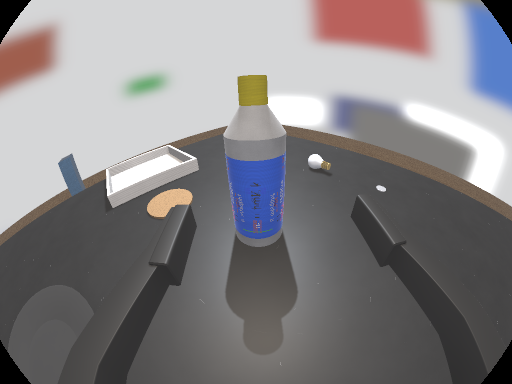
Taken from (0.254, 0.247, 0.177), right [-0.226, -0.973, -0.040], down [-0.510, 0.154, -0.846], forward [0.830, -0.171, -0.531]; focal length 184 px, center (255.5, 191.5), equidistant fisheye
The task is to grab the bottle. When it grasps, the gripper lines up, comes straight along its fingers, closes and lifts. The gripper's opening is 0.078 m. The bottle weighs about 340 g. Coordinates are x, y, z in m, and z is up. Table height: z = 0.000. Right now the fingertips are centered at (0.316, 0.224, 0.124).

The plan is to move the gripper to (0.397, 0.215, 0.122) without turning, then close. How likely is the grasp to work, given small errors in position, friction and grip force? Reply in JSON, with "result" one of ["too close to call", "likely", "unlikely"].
{"result": "unlikely"}
